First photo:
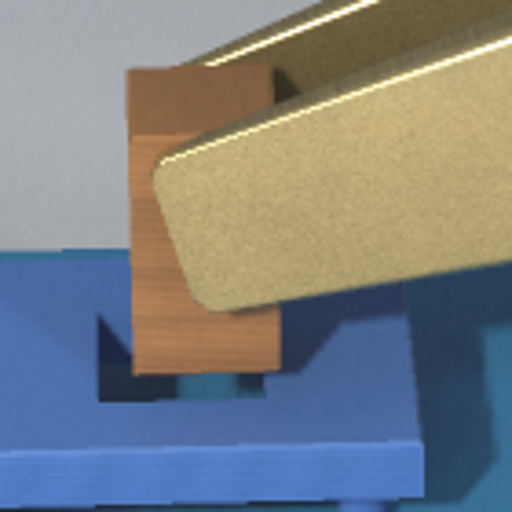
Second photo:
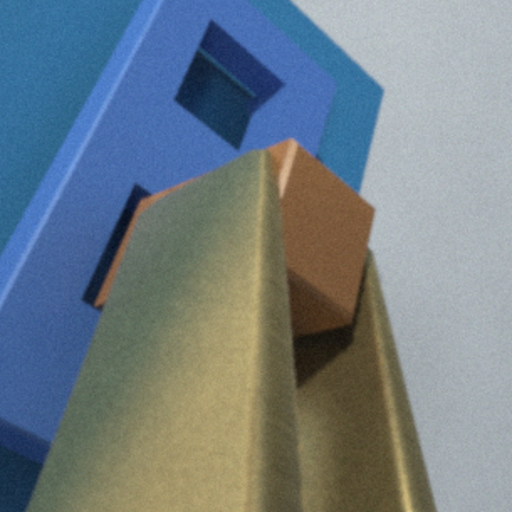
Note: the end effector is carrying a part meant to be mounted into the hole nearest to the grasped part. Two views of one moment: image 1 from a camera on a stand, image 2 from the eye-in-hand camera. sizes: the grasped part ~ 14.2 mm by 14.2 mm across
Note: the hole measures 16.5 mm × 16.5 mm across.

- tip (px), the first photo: [204, 337]
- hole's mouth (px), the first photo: [180, 354]
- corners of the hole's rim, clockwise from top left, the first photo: [96, 310], [260, 306], [266, 398], [97, 402]
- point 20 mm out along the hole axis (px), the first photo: [177, 181]
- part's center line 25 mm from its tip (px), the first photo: [200, 118]
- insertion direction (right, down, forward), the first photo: [0.03, 0.83, 0.55]
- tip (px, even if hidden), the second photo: [161, 281]
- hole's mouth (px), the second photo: [161, 272]
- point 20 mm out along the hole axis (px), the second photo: [272, 233]
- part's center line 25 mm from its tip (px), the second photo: [310, 232]
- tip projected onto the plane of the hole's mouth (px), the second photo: [148, 285]
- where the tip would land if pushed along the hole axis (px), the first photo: [205, 358]
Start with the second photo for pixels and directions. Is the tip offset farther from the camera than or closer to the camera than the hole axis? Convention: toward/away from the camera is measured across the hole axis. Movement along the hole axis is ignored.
closer
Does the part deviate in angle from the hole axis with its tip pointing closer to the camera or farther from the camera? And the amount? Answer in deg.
closer, 0.5°
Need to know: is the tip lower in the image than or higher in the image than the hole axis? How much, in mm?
lower, 1.1 mm
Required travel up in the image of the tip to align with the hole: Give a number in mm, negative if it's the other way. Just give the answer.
+1.1
